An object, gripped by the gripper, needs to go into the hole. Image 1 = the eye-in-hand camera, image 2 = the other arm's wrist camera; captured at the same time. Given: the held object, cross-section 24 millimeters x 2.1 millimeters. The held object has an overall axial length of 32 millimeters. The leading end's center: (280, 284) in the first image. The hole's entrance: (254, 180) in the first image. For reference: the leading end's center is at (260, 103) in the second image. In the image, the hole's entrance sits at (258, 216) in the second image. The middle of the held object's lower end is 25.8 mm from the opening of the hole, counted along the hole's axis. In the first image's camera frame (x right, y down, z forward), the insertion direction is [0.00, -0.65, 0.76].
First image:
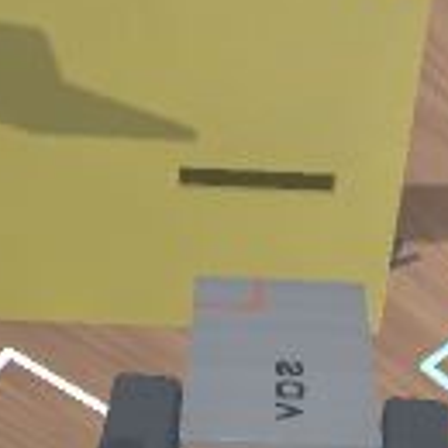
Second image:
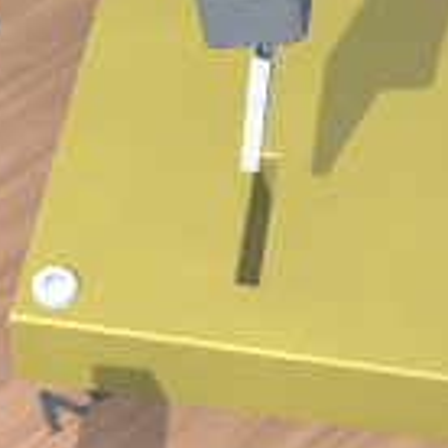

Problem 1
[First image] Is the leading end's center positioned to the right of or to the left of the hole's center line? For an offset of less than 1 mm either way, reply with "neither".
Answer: right
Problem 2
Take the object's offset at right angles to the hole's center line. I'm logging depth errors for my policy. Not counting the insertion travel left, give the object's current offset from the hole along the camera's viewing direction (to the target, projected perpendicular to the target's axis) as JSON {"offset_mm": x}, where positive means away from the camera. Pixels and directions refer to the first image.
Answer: {"offset_mm": 1.4}
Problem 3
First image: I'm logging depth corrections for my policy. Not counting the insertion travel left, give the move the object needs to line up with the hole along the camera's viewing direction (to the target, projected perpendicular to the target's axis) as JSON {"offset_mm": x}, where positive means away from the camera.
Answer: {"offset_mm": -1.4}
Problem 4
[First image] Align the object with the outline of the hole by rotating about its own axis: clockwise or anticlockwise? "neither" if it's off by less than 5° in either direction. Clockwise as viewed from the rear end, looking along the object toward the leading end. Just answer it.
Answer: neither
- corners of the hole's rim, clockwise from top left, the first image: (177, 169), (332, 176), (331, 192), (177, 185)
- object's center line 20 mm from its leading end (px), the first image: (280, 378)
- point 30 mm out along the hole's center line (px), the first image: (251, 294)
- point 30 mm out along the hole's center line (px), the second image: (276, 57)
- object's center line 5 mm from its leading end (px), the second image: (263, 73)
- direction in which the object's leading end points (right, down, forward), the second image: [-0.03, 0.55, 0.83]
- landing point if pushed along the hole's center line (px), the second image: (246, 236)
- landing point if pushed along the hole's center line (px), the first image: (279, 188)
